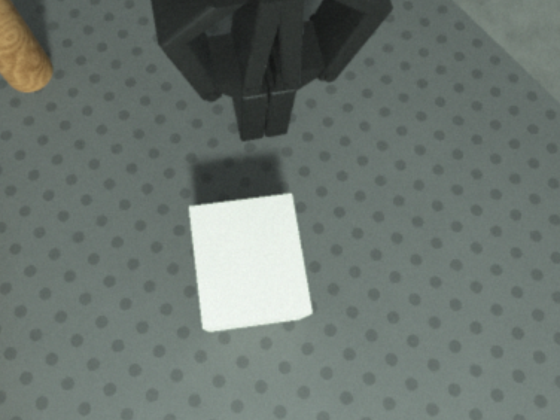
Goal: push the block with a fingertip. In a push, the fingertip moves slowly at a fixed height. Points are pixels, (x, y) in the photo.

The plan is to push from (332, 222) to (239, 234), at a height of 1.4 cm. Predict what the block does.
It slides, and turns counterclockwise by about 35° (seen from above).

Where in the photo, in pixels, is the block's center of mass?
(248, 266)

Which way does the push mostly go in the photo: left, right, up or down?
left
